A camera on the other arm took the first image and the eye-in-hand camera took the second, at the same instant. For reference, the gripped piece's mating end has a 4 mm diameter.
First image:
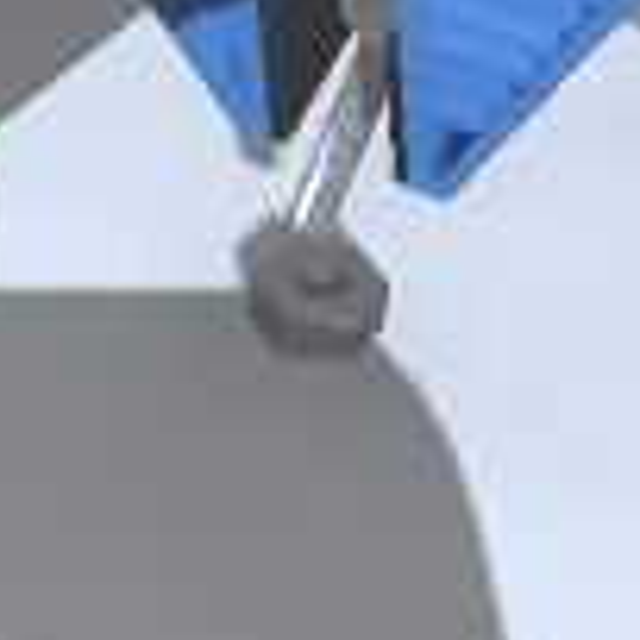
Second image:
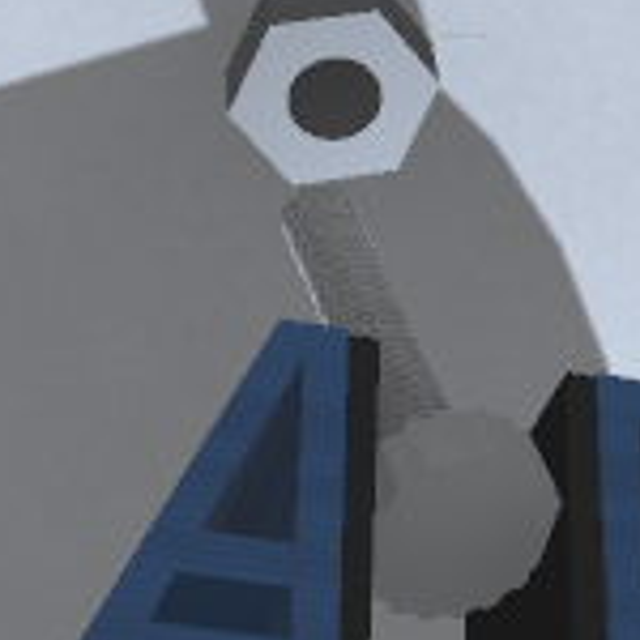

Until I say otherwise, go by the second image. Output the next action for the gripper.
Tilt the gripped piece's tail end 11° left and 5° towards the camera, pivoting on its leading end. Move the gripped piece 1.8 mm right and 2.3 mm towards the camera. Then guide it straight in.
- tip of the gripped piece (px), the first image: [310, 219]
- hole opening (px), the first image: [321, 278]
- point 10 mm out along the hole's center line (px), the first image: [335, 186]
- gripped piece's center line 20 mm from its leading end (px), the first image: [383, 45]
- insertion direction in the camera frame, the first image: [0.00, 0.73, 0.69]
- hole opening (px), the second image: [334, 99]
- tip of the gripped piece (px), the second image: [315, 211]
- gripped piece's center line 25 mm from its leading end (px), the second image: [452, 514]
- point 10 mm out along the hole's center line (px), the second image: [347, 190]
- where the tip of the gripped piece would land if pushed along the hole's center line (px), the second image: [307, 138]
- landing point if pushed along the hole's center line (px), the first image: [299, 291]
